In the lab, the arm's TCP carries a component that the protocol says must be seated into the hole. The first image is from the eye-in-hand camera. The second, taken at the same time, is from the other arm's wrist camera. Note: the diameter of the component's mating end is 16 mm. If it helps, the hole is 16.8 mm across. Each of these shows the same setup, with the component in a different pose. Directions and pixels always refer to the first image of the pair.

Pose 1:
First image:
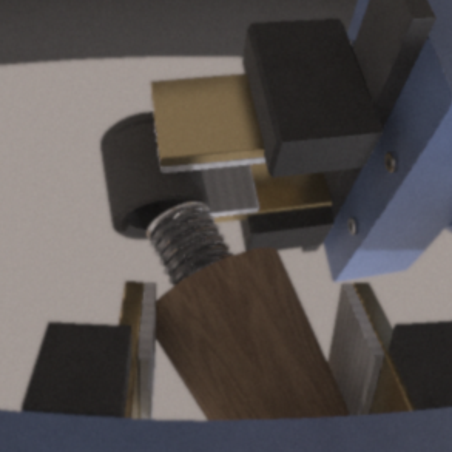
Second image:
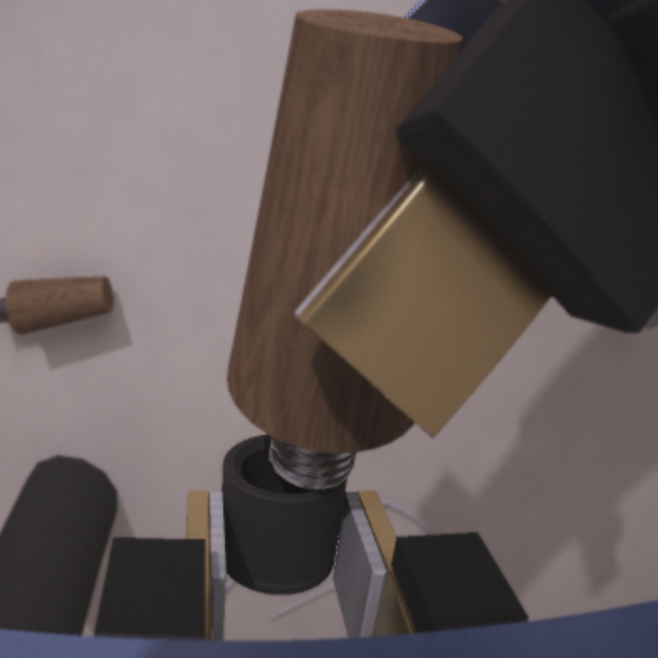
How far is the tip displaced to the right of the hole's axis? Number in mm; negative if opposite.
3.3
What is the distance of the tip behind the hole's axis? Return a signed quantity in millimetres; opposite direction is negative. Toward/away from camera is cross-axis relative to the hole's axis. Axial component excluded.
-3.9
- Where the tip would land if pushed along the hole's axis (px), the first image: (174, 209)

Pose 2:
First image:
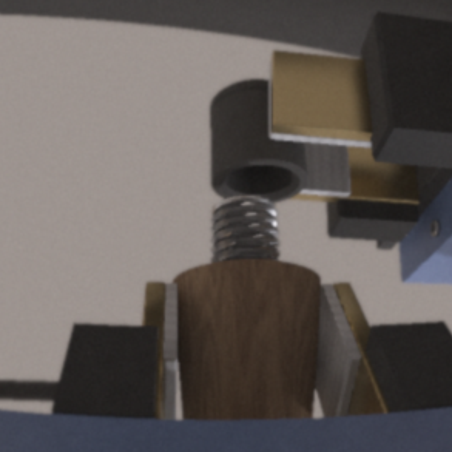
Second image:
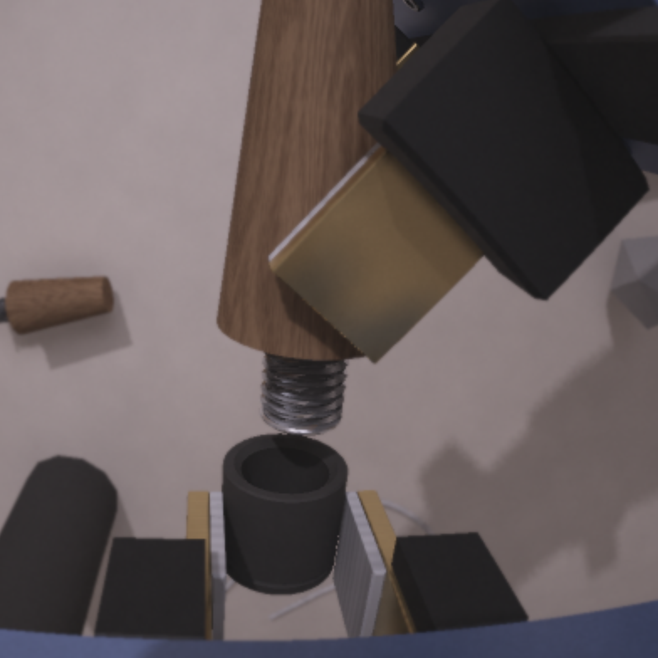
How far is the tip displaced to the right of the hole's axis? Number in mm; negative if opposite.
-3.8
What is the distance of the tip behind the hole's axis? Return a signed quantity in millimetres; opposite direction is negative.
-3.2
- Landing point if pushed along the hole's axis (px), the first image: (243, 179)

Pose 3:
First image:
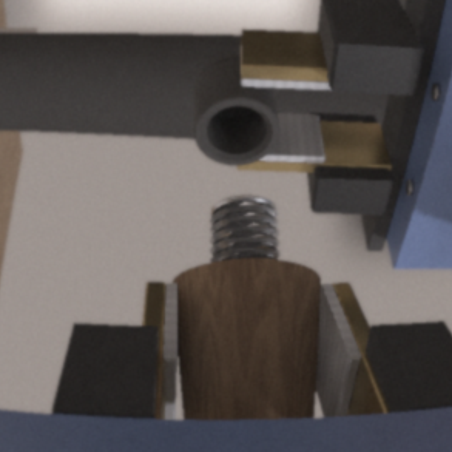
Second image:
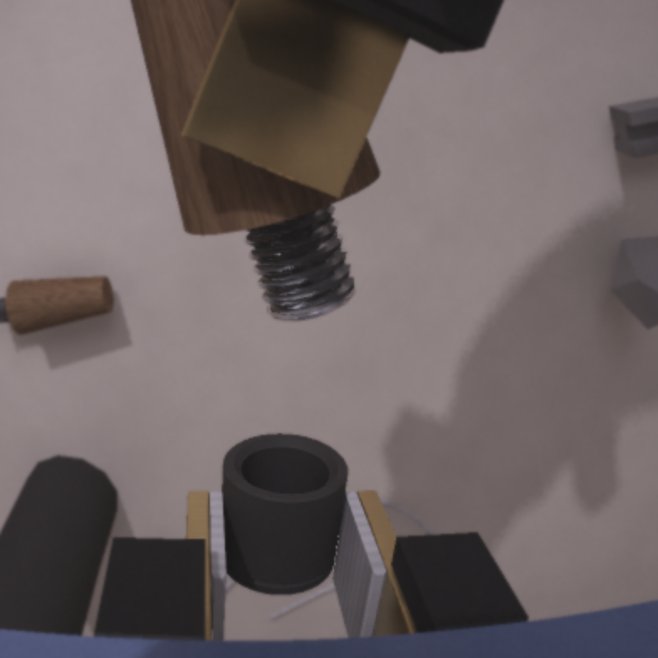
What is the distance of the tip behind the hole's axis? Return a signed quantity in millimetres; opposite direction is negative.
-2.3
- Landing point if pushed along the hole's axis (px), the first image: (236, 127)

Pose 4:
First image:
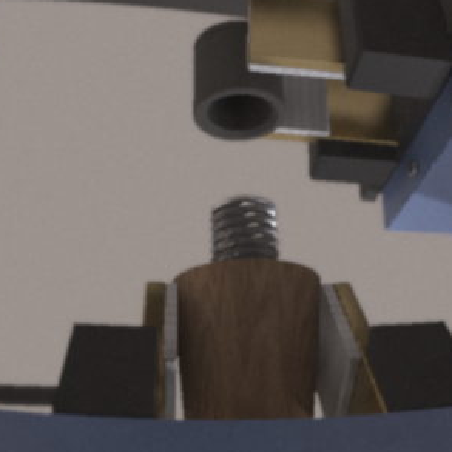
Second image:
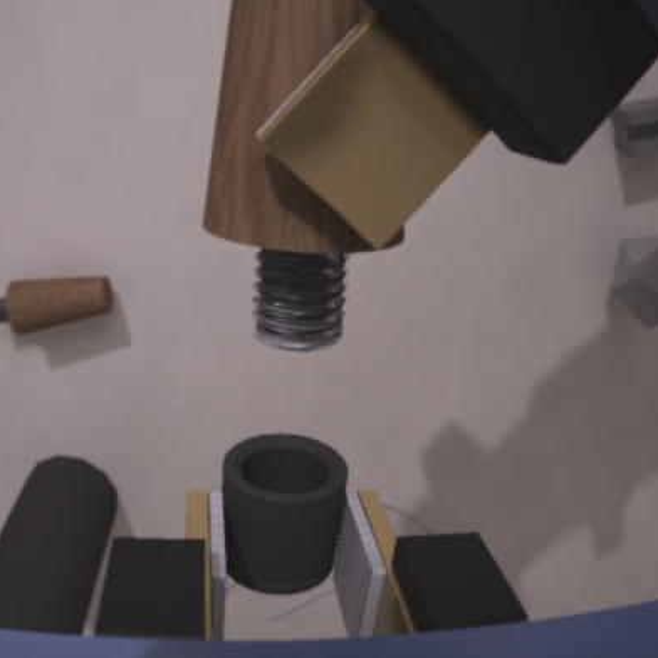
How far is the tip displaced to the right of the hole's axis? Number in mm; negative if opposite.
0.0
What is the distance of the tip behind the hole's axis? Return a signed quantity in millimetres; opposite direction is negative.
0.0
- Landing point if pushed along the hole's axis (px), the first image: (239, 117)

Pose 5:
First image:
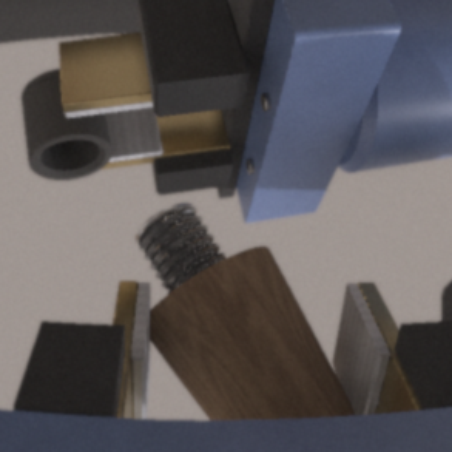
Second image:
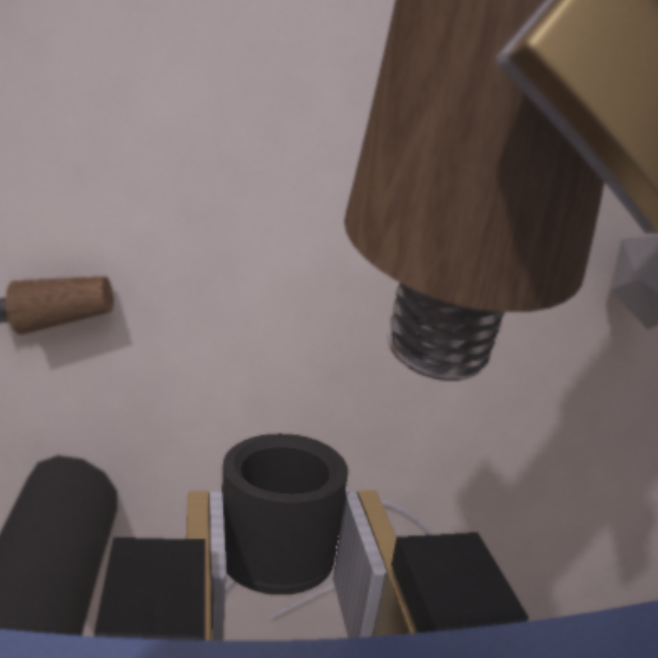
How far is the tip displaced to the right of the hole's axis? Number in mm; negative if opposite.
19.5
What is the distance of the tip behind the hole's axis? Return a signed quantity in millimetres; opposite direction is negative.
-17.8
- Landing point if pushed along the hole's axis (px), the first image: (136, 109)
